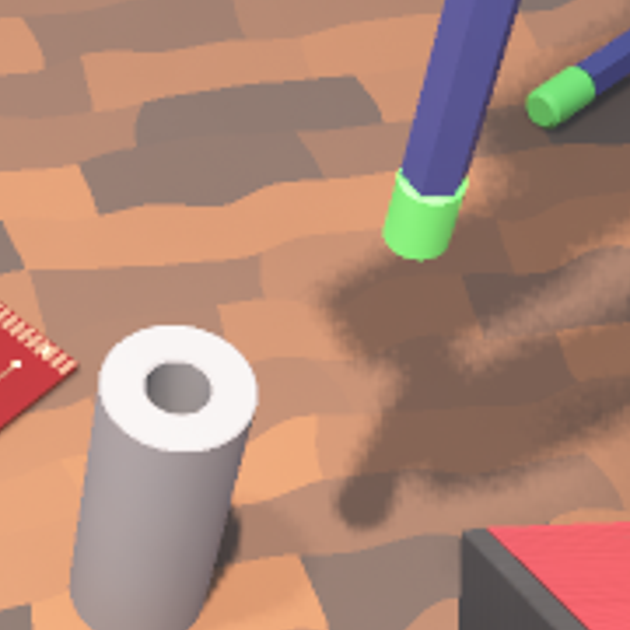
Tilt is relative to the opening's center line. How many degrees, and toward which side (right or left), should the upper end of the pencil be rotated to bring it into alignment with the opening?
2° to the right
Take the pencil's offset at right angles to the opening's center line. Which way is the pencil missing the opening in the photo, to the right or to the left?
It's missing it to the right.
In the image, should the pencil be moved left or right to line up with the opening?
Left
